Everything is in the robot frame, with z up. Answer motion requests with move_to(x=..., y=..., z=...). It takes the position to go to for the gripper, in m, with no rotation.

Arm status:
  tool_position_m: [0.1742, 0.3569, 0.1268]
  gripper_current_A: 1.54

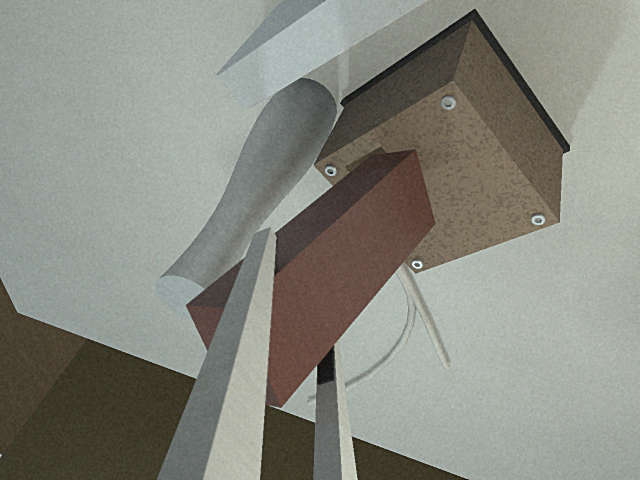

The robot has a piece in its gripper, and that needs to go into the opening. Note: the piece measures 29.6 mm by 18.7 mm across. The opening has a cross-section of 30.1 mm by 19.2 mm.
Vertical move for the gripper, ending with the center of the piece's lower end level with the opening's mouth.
move_to(x=0.1742, y=0.3569, z=0.1167)
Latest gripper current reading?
1.54 A
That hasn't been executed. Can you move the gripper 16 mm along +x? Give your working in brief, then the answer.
Now at [0.1742, 0.3569, 0.1268]
Move by [0.0160, 0.0000, 0.0000]
x: 0.1742 + 0.0160 = 0.1902
y: 0.3569 + 0.0000 = 0.3569
z: 0.1268 + 0.0000 = 0.1268
Answer: move_to(x=0.1902, y=0.3569, z=0.1268)
